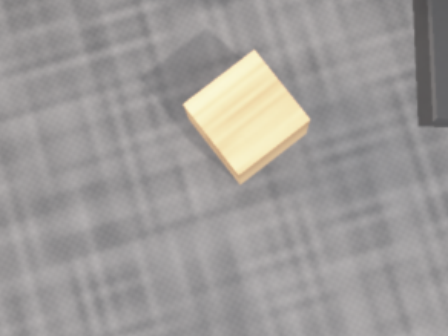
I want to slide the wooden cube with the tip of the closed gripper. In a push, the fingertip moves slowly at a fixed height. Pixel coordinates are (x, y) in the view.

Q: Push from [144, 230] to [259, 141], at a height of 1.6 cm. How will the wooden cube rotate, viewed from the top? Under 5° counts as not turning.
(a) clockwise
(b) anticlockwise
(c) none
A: b
